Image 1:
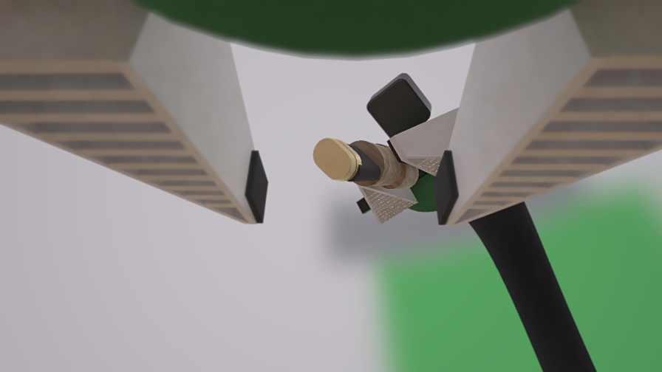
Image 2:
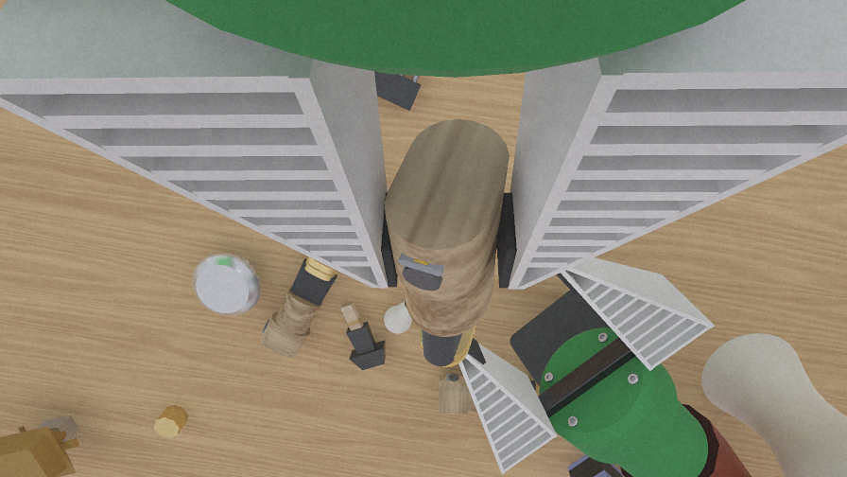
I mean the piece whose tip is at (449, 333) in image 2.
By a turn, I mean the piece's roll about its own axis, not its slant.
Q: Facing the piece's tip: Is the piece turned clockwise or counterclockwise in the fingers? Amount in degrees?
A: Counterclockwise, 19°

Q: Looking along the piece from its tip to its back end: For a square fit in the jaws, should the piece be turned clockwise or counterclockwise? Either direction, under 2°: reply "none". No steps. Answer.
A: Clockwise

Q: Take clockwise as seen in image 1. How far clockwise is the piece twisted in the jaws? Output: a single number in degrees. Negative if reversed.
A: -19
